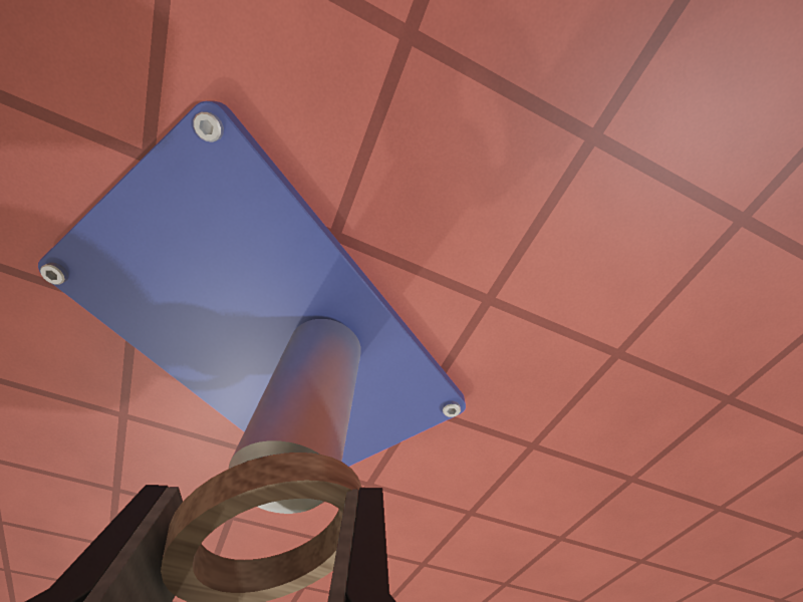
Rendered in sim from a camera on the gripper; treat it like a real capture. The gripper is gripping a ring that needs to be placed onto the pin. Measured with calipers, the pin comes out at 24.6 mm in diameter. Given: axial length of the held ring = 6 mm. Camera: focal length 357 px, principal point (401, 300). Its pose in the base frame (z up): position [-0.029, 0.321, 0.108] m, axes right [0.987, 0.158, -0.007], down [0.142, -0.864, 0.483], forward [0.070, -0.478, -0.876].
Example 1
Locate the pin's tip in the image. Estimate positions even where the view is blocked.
(281, 486)
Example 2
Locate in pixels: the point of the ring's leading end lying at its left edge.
(169, 527)
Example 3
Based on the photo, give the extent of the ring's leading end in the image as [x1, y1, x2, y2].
[168, 451, 361, 573]
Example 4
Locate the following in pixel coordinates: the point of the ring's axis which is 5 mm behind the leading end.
(275, 540)
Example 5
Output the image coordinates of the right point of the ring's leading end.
(357, 507)
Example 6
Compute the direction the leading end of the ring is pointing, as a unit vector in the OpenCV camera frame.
[-0.34, -0.46, 0.82]
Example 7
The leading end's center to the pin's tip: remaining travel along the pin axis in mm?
6.4 mm
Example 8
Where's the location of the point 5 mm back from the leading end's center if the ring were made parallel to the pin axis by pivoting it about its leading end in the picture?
(265, 542)
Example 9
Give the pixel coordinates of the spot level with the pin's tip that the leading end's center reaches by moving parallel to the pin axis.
(283, 487)
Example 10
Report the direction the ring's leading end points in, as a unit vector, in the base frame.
[-0.34, -0.05, -0.94]
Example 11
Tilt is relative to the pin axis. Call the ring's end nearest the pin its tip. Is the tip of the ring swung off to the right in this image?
No.
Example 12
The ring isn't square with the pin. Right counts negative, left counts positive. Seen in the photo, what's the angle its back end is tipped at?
-19°
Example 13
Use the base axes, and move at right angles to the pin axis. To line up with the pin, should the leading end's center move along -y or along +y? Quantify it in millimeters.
+y, 0.3 mm
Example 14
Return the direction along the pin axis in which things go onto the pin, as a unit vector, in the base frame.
[0.00, 0.00, -1.00]
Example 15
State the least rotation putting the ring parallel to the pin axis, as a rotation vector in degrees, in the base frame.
[3, -20, 0]
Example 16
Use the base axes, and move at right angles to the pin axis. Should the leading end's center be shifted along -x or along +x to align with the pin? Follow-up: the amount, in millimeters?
-x, 0.5 mm
